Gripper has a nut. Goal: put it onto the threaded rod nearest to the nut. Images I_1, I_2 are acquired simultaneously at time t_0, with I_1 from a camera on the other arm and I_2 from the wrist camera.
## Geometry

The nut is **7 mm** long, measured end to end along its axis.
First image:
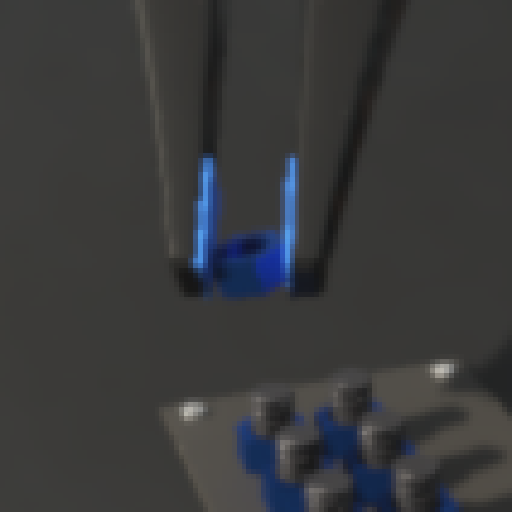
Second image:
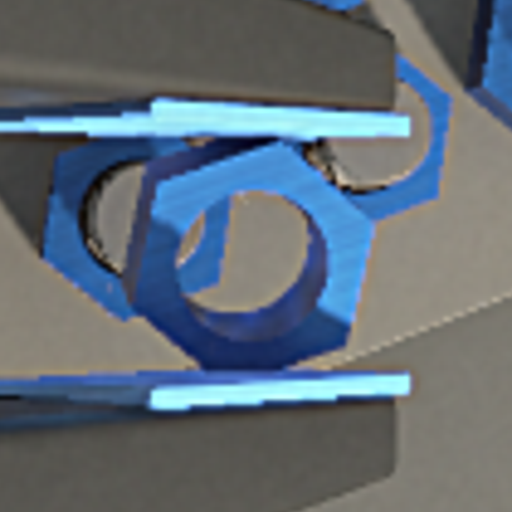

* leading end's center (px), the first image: (255, 282)
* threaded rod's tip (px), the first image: (271, 390)
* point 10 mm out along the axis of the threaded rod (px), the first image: (269, 341)
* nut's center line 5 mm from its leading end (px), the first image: (247, 256)
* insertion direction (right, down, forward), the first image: [0.04, 0.93, 0.36]
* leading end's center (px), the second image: (236, 241)
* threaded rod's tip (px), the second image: (149, 218)
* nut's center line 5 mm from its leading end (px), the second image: (248, 259)
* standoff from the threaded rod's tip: 23.1 mm
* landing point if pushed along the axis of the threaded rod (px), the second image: (194, 243)
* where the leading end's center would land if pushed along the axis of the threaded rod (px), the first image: (260, 398)

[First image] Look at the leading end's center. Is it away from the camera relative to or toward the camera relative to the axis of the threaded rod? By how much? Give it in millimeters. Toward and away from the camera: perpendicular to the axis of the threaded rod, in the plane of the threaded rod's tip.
2.9 mm toward

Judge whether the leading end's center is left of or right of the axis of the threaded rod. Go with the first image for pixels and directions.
left

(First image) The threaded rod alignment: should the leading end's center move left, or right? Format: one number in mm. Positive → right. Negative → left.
2.1
